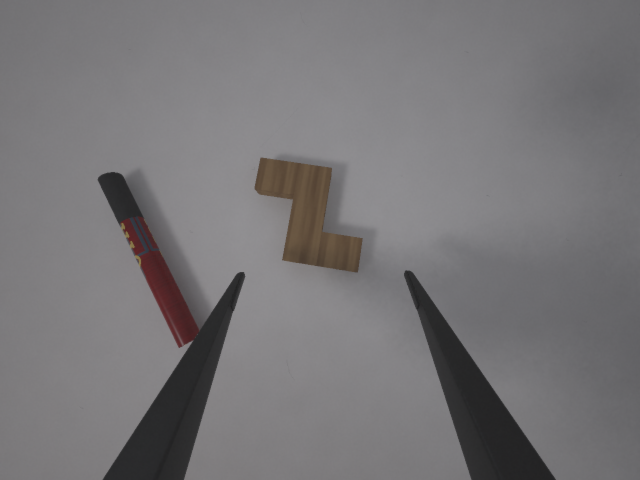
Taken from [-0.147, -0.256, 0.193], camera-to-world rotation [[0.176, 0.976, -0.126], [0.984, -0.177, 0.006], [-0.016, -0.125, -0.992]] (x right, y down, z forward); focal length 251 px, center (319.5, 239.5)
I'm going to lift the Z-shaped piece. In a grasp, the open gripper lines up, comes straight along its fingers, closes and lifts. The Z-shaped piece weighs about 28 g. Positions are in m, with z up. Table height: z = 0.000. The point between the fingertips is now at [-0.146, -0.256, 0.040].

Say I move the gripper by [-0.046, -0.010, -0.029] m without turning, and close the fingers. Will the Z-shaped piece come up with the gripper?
Yes.

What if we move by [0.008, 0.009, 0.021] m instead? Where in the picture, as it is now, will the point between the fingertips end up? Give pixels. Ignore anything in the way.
[344, 286]

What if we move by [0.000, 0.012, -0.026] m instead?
[340, 269]
